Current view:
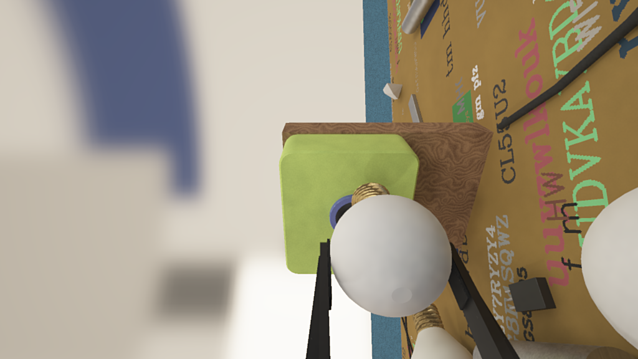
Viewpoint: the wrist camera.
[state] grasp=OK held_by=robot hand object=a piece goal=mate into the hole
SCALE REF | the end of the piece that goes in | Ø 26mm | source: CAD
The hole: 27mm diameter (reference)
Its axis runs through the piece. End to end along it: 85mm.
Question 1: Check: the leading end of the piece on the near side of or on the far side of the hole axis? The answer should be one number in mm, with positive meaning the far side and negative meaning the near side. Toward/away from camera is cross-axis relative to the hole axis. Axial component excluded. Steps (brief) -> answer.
Leading end at x=370, y=199, hole at x=354, y=218
Gap along the axis ≈ 7.1 mm
Pushed straight in, it lands at x=368, y=194
Its miss has a component of 20.3 px to the near side
Scale that way ≈ 1.22 px/mm
Offset = 20.3 / 1.22 = 16.6 mm
Answer: -16.6
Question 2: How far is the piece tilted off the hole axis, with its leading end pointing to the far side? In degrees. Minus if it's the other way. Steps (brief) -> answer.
Leading end at x=370, y=199
50 mm back along its center line: x=384, y=242
If it were straight, that would be at x=385, y=250
The difference has a component of 7.8 px to the near side
At about 1.56 px/mm, that's 7.8 / 1.56 = 5.0 mm
Its back end leans asin(5.0 / 50) = 6° that way, so its leading end points to the far side
Answer: 6
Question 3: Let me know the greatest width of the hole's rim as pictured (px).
38 px
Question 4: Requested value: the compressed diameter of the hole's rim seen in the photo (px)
31 px
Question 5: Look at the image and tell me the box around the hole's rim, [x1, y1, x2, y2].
[335, 202, 373, 233]
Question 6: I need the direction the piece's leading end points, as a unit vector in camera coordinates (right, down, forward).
[0.03, -0.36, 0.93]
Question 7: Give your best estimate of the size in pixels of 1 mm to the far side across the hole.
1.2
